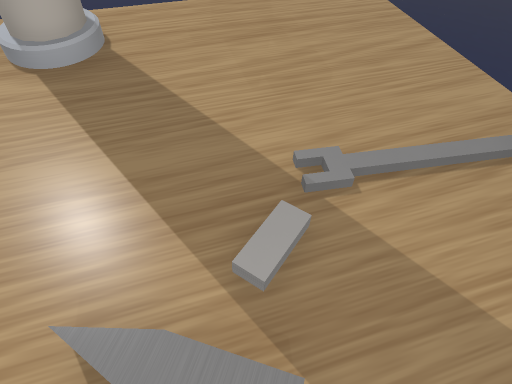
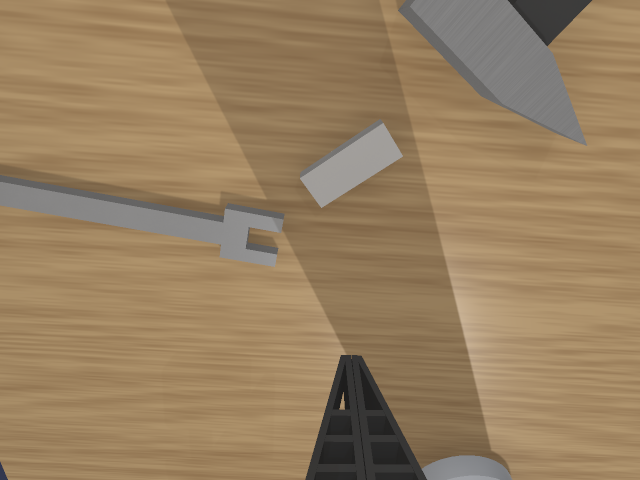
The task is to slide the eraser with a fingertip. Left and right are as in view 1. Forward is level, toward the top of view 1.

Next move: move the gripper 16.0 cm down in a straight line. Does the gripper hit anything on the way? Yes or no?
Yes
